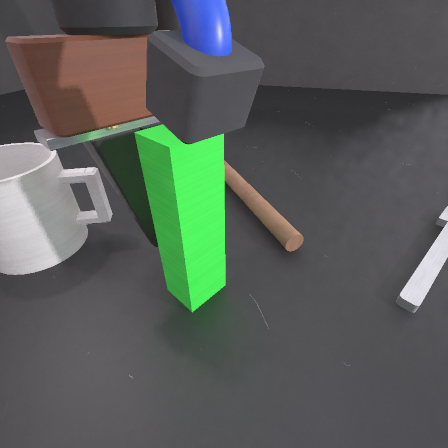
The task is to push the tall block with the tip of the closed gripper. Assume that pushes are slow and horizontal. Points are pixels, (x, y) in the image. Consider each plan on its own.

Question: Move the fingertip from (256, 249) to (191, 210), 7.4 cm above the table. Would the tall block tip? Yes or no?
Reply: Yes

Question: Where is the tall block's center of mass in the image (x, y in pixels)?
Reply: (190, 225)

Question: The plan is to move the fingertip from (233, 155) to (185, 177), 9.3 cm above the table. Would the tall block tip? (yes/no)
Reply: yes
